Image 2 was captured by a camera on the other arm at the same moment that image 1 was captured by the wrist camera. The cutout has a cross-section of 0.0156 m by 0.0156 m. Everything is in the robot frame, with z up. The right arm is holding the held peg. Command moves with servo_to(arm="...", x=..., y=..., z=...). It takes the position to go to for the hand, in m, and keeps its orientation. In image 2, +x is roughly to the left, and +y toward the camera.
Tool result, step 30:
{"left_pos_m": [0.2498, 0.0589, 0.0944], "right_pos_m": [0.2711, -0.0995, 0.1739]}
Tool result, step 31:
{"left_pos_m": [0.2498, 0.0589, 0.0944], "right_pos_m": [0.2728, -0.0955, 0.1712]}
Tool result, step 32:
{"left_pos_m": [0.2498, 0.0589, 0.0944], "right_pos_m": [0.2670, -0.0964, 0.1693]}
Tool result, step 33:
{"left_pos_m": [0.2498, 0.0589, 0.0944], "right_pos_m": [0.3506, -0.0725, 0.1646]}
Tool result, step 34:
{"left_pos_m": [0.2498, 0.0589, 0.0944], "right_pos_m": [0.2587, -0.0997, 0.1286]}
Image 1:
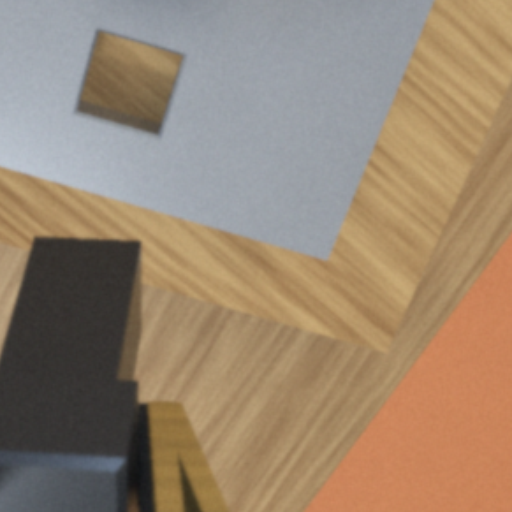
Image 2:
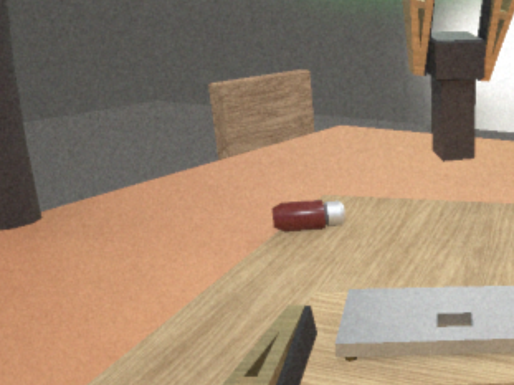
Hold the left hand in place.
servo_to(arm="left", x=0.2498, y=0.0589, z=0.0944)
